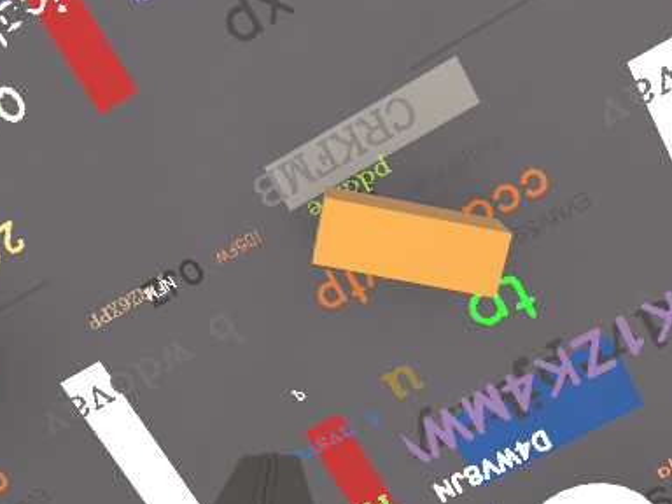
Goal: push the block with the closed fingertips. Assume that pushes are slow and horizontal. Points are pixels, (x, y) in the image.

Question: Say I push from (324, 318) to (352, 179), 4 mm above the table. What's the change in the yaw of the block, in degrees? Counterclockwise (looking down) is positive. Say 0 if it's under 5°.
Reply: -46

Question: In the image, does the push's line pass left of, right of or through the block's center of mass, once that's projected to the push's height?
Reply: Left of it

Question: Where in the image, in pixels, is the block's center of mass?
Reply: (408, 240)

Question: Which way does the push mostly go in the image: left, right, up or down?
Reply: up
